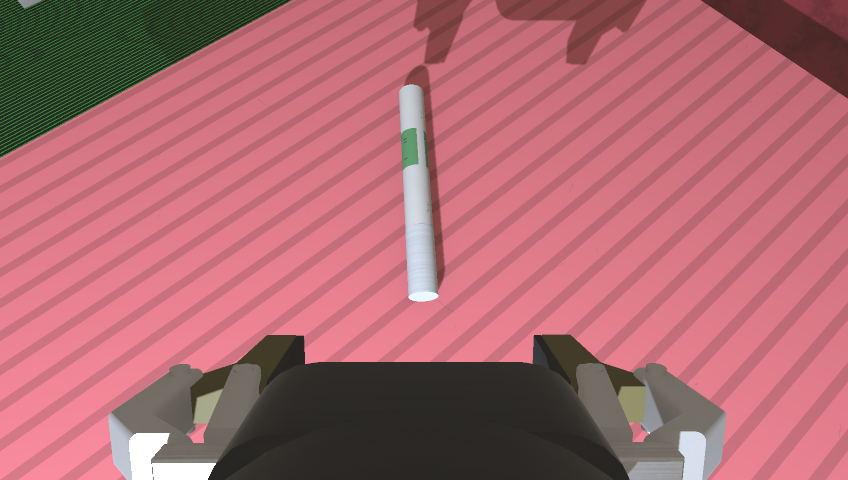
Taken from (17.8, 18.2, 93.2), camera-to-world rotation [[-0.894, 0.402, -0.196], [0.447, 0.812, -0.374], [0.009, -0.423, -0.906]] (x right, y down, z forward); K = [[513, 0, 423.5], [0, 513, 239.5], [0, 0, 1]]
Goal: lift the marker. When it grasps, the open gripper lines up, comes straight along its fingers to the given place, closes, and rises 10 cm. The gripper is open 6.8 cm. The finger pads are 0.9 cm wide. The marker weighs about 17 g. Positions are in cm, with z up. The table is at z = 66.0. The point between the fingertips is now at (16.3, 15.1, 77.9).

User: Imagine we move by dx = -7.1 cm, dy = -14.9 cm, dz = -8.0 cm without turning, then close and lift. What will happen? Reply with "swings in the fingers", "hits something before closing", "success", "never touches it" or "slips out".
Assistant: never touches it
